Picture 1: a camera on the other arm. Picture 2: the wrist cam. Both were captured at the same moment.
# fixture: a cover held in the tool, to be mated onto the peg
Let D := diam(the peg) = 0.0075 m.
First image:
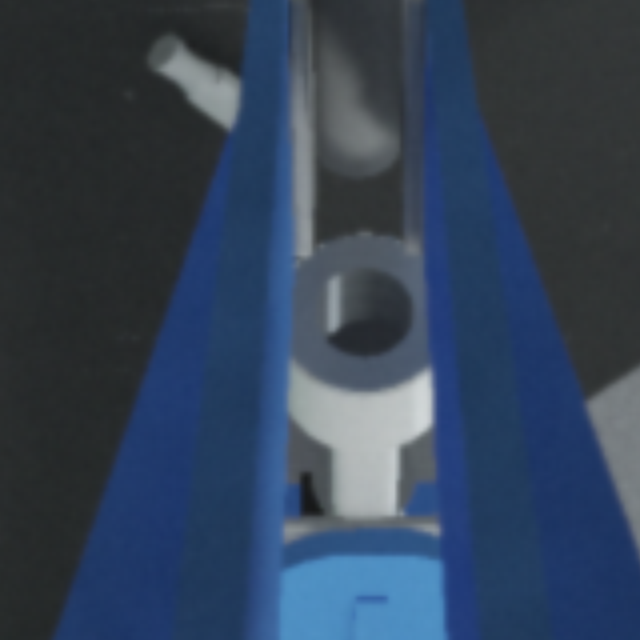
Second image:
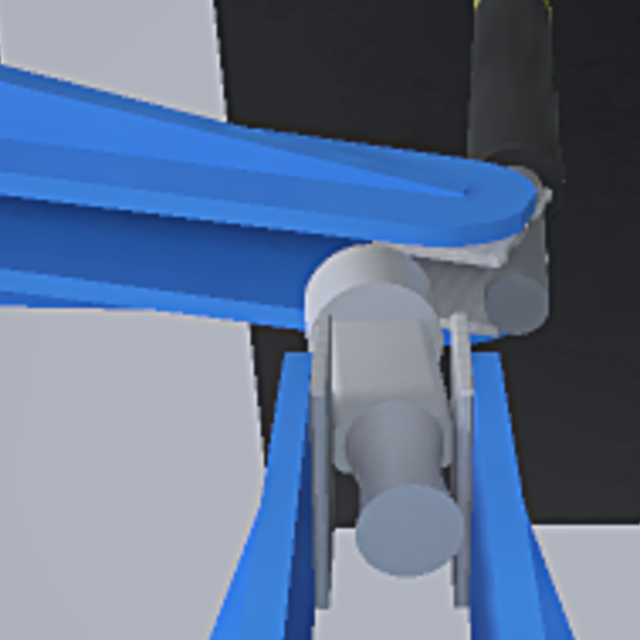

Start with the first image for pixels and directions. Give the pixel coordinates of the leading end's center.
[364, 311]
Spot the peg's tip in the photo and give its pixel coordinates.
[357, 144]
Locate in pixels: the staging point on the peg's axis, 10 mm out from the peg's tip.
[358, 217]
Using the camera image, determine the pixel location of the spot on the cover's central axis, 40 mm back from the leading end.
[363, 507]
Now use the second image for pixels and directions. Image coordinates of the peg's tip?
[516, 305]
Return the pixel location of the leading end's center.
[368, 302]
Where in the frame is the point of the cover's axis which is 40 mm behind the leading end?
[401, 484]
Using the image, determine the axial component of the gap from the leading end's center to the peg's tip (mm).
1.2 mm
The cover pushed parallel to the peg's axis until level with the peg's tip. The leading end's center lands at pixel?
[369, 298]
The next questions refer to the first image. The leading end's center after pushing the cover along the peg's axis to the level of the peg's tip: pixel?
[364, 302]
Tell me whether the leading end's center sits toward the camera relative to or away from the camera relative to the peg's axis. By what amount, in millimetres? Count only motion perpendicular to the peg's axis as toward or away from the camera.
Toward, 17.1 mm
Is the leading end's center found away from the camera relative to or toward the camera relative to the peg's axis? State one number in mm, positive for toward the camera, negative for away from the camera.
17.1
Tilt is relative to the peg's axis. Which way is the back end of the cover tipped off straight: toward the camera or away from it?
The back end is tipped away from the camera.
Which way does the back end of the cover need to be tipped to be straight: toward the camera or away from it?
The back end needs to be tipped toward the camera.
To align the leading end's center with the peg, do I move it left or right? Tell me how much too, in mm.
Left, 0.5 mm
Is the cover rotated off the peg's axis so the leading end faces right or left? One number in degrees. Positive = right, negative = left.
0
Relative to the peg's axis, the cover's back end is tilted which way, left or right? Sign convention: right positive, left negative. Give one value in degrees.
0
